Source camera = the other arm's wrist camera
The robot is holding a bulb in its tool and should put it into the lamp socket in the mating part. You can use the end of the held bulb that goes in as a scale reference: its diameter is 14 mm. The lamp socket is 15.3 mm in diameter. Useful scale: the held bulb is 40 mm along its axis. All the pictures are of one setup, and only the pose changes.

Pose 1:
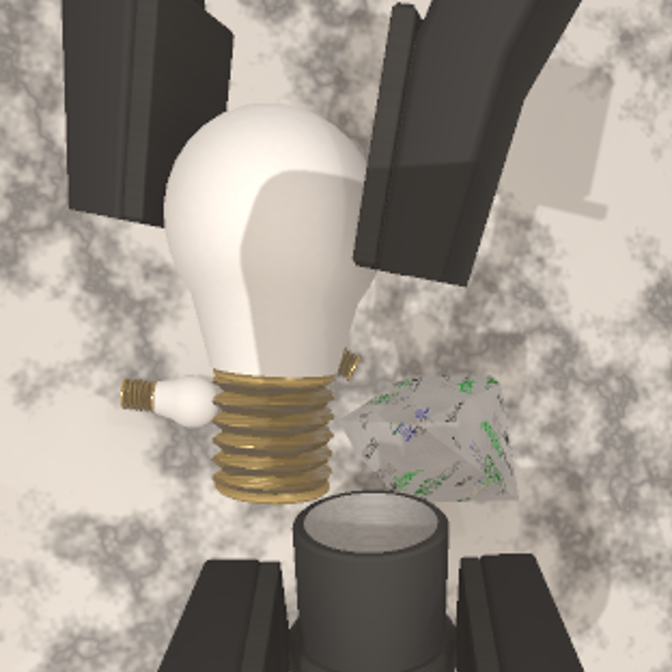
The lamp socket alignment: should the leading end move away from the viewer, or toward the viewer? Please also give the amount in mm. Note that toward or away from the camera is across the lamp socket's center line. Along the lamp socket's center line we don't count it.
5.1 mm toward
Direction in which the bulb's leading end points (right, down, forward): [-0.07, 0.95, 0.31]

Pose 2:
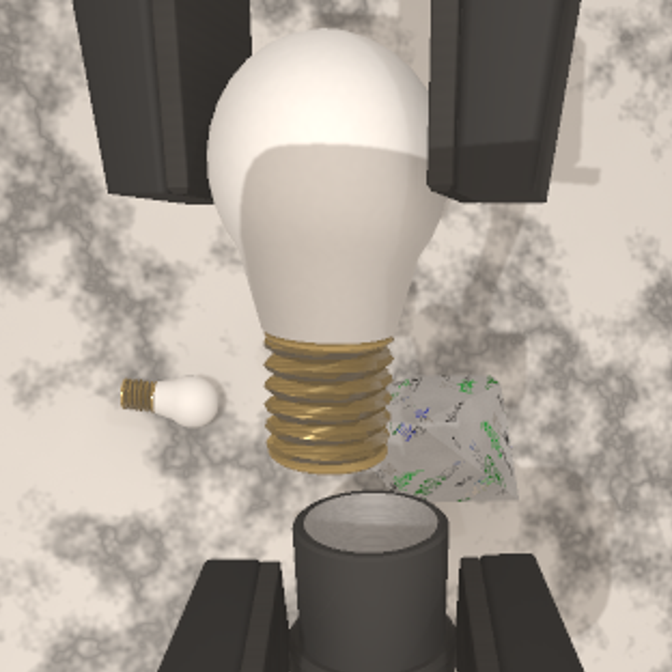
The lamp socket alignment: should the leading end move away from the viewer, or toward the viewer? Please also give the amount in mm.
2.7 mm toward
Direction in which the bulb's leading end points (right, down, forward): [-0.05, 0.89, 0.44]

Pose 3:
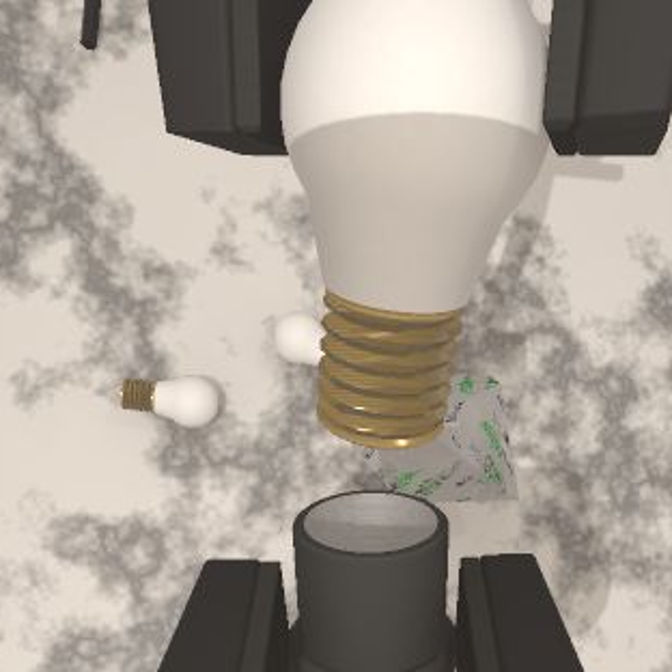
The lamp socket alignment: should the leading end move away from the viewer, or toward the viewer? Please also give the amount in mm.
1.2 mm away
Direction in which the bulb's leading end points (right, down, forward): [-0.12, 0.83, 0.54]

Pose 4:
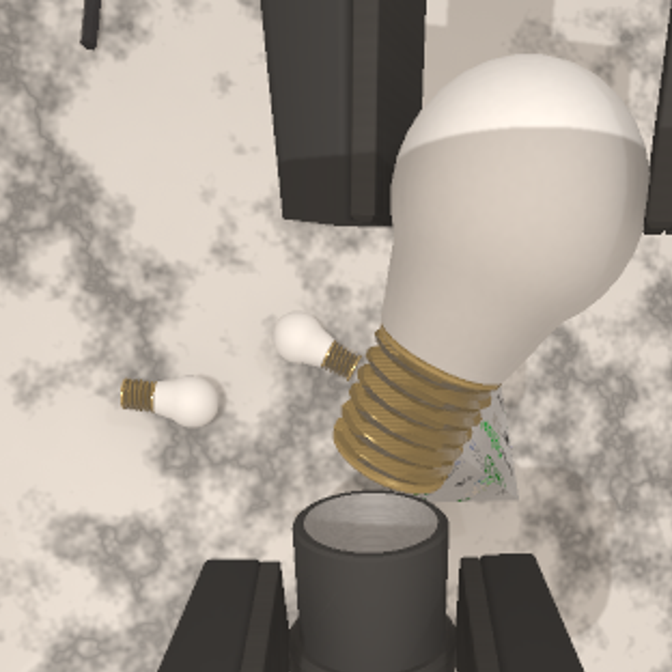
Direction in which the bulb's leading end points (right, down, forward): [-0.41, 0.76, 0.50]
